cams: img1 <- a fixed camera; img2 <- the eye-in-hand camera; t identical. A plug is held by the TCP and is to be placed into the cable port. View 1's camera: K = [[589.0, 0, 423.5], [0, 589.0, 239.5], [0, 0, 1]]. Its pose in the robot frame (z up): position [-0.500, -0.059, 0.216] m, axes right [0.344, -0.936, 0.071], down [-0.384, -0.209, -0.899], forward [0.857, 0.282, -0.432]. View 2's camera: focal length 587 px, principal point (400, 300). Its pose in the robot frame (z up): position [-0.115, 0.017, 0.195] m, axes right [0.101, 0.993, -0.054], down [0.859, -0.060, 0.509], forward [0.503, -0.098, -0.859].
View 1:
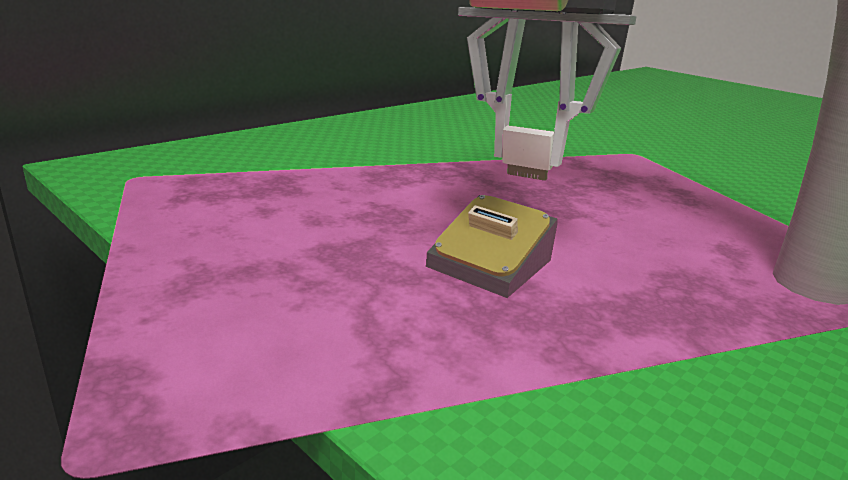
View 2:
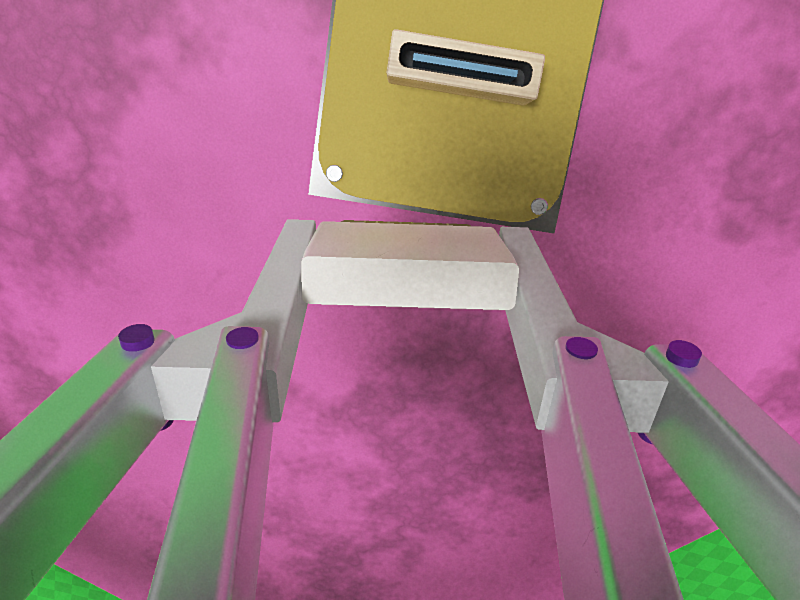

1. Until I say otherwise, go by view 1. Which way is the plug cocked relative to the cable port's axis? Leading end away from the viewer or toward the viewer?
toward
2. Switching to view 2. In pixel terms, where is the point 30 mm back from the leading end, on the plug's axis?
(408, 270)
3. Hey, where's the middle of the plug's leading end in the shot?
(405, 232)
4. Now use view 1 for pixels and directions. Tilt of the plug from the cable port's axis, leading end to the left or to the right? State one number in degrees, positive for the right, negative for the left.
-2
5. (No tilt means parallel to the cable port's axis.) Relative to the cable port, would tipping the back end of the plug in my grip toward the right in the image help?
No
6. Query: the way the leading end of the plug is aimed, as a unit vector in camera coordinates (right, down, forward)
[0.07, 0.83, 0.55]
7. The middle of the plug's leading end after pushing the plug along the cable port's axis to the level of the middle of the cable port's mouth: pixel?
(527, 188)
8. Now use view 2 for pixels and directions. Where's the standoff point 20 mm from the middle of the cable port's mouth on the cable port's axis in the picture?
(475, 47)
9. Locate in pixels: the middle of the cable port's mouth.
(465, 64)
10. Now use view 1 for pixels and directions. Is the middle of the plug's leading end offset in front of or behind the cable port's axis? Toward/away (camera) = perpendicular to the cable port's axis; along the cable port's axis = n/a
behind
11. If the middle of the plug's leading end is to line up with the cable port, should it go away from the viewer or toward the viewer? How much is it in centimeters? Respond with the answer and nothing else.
toward, 3.23 cm
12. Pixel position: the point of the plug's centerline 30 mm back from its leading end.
(528, 140)
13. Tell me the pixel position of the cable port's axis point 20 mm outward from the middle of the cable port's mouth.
(491, 194)
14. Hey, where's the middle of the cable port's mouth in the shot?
(492, 215)
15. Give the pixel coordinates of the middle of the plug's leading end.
(527, 176)
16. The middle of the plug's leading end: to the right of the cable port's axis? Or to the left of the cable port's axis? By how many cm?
right, 2.69 cm
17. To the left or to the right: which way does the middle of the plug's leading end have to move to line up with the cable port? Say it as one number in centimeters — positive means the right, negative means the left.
-2.69
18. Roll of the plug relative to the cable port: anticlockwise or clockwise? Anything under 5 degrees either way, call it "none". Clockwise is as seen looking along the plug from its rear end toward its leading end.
anticlockwise
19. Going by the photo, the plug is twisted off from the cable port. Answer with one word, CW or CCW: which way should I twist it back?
CW
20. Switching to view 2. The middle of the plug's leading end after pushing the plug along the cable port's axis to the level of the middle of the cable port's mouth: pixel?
(405, 227)
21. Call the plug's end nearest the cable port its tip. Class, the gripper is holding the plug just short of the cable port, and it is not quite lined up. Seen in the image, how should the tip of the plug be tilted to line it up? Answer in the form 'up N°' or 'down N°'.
down 8°
